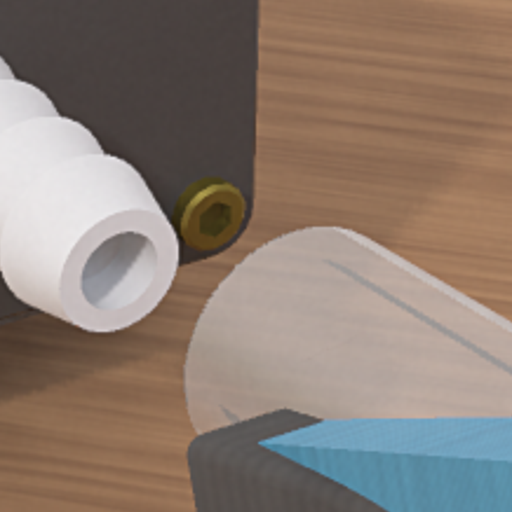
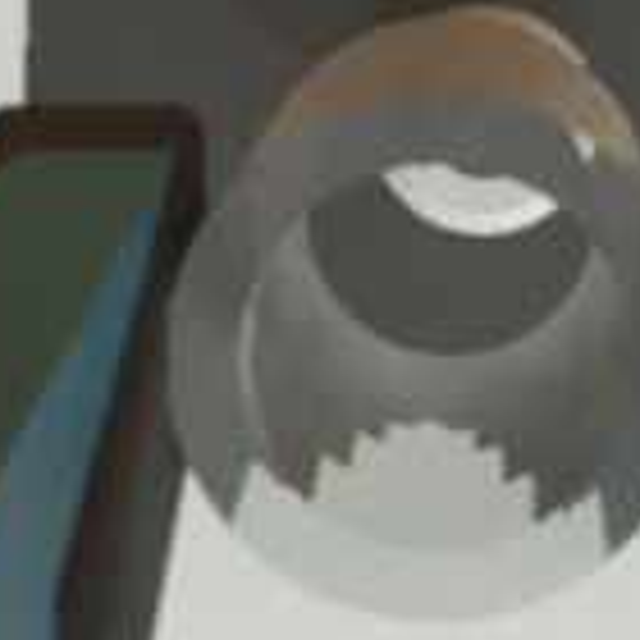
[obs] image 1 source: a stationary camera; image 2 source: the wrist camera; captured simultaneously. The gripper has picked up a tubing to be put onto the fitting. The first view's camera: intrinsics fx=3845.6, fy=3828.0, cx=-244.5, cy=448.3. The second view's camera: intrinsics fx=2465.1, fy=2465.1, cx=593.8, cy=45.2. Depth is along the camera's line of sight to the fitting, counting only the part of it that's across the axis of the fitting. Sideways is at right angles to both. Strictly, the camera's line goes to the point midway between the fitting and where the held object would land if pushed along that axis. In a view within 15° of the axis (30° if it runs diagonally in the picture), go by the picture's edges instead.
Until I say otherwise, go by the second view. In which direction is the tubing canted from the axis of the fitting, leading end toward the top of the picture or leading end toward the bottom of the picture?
up

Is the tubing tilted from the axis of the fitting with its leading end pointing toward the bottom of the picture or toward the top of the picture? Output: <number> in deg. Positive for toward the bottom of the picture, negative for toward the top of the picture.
-6

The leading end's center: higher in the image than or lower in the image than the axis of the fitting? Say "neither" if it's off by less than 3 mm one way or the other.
lower

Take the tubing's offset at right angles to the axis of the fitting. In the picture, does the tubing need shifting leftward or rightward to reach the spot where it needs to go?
It needs shifting rightward.

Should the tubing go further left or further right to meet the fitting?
right

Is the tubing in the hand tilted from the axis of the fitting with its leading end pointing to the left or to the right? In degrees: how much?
right, 1°

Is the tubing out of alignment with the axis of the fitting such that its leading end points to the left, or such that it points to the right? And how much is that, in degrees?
right, 1°
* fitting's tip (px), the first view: (119, 271)
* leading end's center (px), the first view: (294, 349)
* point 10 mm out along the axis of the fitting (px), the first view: (188, 331)
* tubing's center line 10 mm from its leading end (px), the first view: (376, 402)
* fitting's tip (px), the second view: (485, 121)
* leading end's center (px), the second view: (451, 213)
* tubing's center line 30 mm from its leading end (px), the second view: (437, 358)
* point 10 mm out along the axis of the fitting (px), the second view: (489, 126)
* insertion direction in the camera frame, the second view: [-0.06, 0.01, 1.00]
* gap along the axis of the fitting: 21.1 mm
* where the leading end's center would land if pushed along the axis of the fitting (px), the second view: (449, 190)
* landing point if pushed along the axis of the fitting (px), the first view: (142, 220)

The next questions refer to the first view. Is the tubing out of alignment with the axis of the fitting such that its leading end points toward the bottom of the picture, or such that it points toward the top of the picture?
down

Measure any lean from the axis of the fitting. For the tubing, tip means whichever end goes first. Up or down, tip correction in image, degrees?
Up 5°
